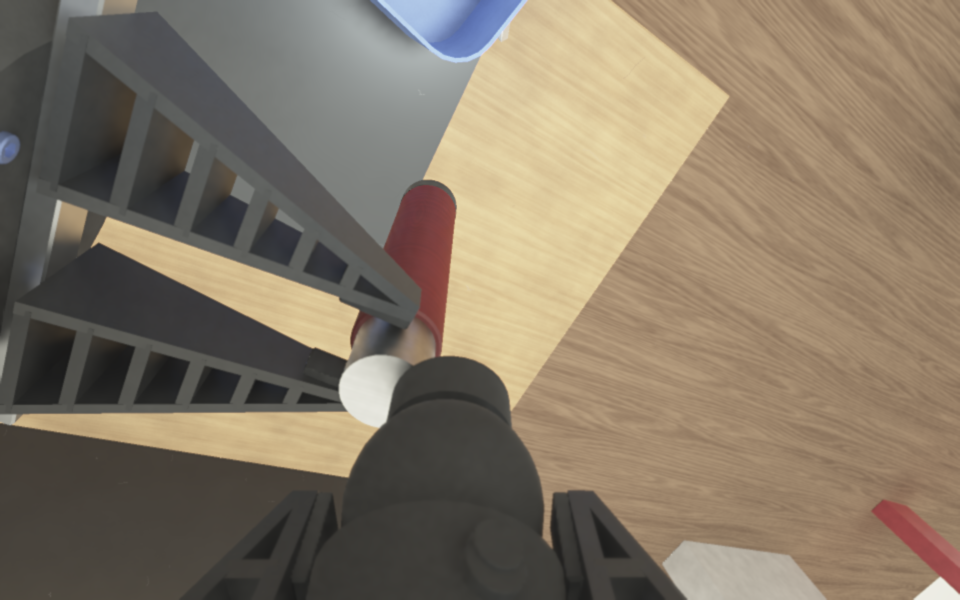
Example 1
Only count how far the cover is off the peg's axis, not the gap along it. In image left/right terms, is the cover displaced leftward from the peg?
No

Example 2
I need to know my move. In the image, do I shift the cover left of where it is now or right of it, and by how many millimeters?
Left of it, 13.7 mm

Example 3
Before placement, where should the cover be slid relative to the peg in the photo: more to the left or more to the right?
It should be slid more to the left.
